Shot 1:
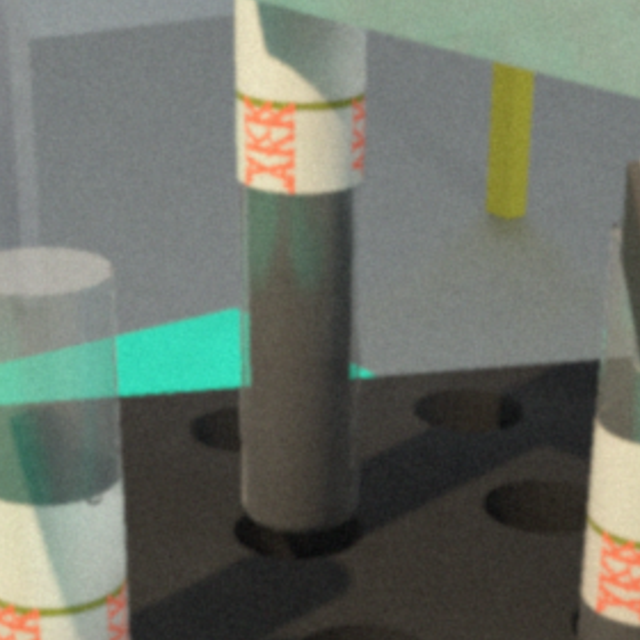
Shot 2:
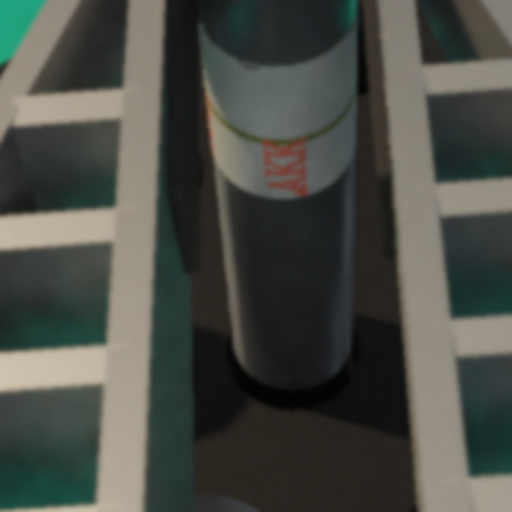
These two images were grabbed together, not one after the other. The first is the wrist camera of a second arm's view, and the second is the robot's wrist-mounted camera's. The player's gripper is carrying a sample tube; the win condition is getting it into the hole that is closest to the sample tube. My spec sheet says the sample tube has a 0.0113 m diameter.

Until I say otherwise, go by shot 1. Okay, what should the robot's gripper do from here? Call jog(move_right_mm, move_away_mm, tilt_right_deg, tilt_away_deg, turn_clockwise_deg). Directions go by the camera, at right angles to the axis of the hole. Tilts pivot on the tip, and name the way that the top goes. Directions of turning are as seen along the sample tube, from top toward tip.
jog(-0.2, 0.1, 0, 0, 0)
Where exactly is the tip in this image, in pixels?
(300, 509)
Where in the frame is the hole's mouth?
(297, 529)
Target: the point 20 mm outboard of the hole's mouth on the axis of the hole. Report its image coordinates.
(298, 340)
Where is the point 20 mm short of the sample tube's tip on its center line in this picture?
(300, 317)
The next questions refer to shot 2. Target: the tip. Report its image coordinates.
(293, 340)
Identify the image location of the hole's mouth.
(293, 350)
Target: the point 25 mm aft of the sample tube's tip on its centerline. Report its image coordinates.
(286, 197)
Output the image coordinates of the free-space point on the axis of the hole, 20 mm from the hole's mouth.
(288, 241)
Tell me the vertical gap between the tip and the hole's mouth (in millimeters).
2.3
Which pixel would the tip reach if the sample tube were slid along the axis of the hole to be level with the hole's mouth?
(293, 352)
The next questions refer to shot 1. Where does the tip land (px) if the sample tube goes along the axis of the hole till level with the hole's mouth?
(300, 530)
